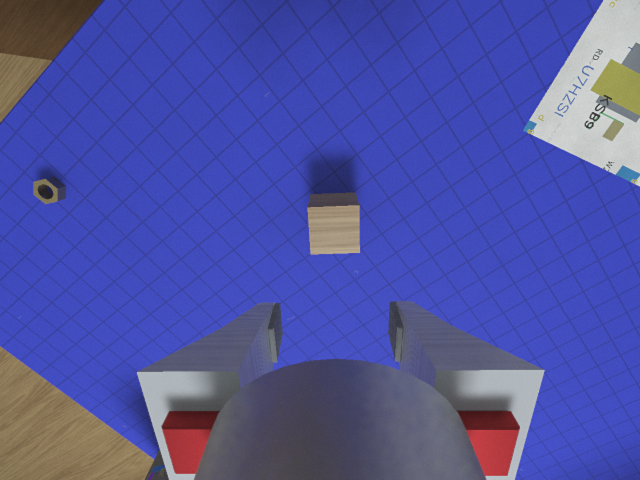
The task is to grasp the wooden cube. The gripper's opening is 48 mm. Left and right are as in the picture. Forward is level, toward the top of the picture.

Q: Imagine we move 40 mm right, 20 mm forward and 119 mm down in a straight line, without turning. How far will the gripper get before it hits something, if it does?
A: About 119 mm
